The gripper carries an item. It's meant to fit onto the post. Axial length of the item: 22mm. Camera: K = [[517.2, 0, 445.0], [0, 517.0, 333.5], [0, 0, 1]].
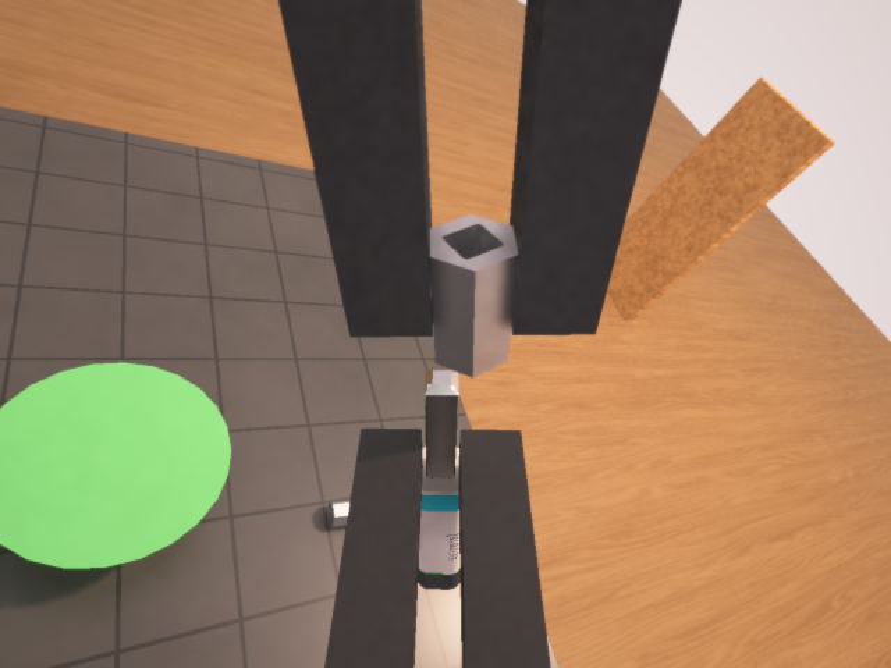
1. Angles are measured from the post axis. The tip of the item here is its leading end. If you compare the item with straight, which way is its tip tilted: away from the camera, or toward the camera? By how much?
Away from the camera, 2.0 degrees
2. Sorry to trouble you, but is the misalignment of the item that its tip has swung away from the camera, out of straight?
Yes
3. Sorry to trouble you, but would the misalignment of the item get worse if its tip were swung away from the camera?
Yes
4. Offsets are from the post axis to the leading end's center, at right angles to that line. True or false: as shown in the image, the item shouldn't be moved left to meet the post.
False
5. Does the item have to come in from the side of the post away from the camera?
No
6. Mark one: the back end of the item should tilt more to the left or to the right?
right
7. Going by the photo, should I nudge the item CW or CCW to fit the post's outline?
Nudge it 31.2° CW.
